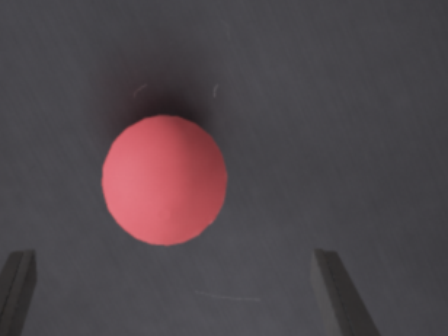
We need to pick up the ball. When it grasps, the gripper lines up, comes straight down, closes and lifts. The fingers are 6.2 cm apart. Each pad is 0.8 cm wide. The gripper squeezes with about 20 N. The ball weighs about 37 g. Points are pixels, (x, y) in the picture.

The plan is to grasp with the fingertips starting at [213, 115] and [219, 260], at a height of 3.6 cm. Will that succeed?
No.
